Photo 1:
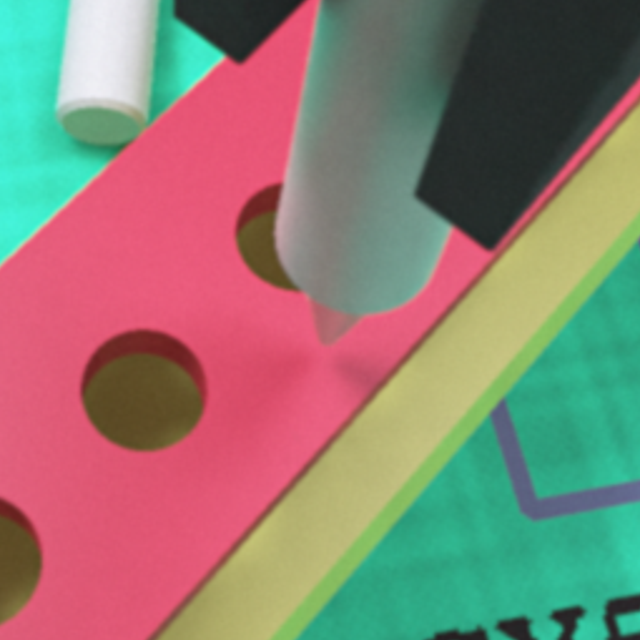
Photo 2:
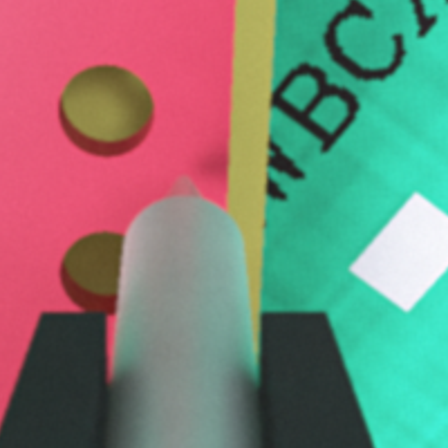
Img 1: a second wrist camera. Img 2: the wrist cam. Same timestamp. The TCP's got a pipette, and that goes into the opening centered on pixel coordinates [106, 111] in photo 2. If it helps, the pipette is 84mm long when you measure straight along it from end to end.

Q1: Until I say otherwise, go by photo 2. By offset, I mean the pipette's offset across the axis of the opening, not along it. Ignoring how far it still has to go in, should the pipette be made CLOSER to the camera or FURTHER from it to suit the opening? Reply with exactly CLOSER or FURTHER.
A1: CLOSER
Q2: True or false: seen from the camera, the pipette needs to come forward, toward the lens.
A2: True
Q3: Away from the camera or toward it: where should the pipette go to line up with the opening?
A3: Toward it
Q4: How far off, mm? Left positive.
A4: -10.2 mm
